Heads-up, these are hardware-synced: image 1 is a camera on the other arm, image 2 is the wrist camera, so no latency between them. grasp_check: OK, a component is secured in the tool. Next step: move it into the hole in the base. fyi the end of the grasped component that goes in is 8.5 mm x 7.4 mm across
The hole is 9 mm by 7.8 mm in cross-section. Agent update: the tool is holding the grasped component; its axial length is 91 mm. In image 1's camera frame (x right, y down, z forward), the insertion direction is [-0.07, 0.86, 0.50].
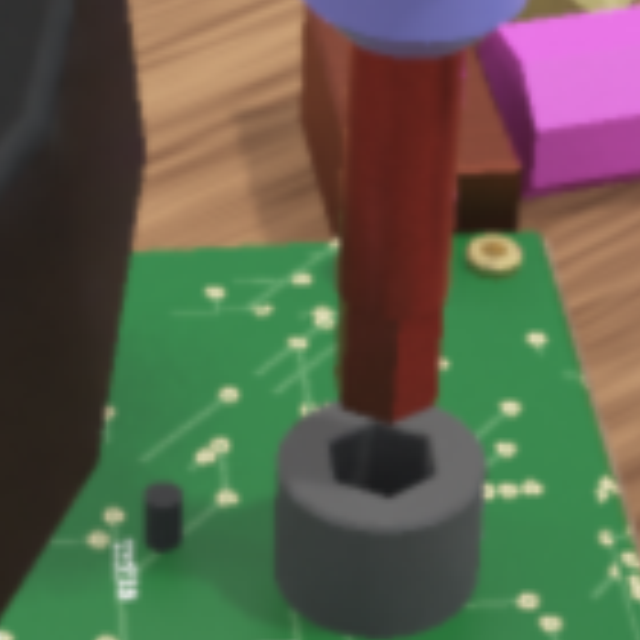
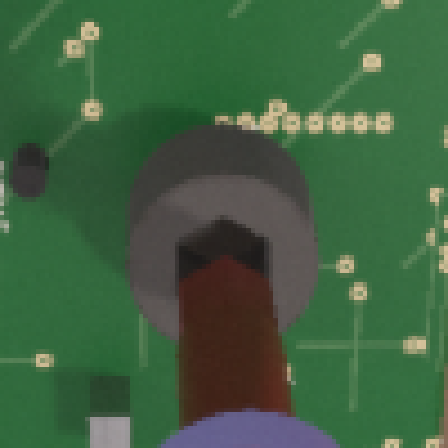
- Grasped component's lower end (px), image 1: (385, 395)
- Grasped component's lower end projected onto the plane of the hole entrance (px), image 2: (222, 269)
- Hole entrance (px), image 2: (223, 268)
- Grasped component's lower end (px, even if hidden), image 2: (224, 302)
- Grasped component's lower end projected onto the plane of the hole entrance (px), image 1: (381, 458)
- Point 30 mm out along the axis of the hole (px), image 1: (399, 135)
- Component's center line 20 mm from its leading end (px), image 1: (399, 174)
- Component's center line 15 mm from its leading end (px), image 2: (233, 383)
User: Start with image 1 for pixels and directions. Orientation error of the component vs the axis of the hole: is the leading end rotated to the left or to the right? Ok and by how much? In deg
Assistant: 1 degree left
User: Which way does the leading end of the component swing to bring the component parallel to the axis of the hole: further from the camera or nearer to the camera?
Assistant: Further
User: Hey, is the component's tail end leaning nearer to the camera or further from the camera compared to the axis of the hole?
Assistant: Further
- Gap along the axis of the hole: 6 mm
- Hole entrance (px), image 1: (381, 457)
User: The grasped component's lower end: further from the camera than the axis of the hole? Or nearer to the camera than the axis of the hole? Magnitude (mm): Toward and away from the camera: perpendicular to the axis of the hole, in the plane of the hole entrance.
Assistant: 0 mm
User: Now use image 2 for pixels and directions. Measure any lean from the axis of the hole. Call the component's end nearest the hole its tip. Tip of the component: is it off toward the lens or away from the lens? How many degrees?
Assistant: Away from the lens, 2°
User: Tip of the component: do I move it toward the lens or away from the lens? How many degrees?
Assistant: Toward the lens, 2°
